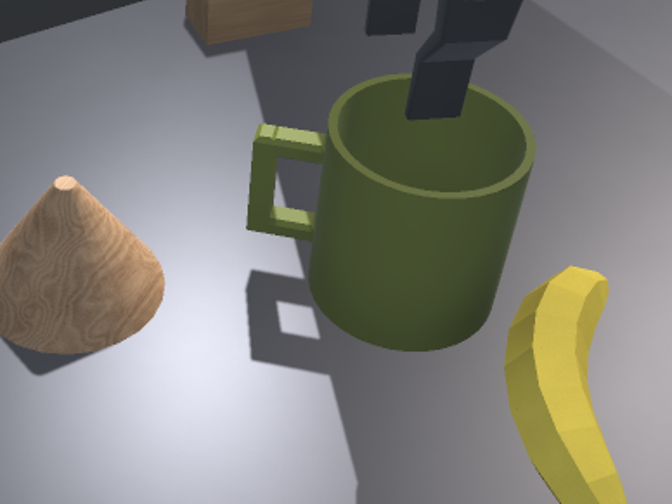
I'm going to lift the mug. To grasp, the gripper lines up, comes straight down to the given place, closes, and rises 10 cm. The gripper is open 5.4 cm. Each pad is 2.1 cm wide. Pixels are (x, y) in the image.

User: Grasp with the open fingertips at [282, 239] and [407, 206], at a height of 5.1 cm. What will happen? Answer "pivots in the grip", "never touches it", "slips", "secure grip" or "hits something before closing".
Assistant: secure grip
